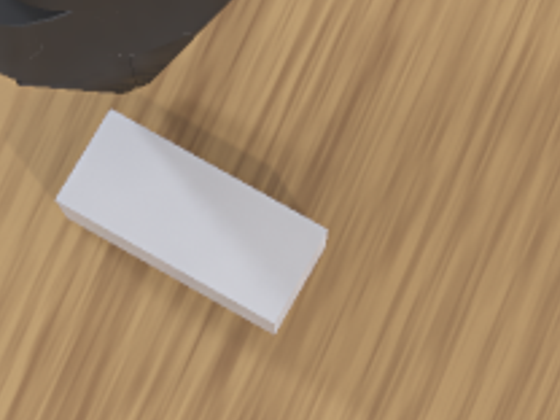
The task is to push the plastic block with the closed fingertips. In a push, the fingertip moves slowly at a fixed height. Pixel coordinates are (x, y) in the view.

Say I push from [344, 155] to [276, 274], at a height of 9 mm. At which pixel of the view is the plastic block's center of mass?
[193, 223]

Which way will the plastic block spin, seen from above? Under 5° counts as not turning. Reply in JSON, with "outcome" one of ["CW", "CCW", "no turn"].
{"outcome": "CW"}
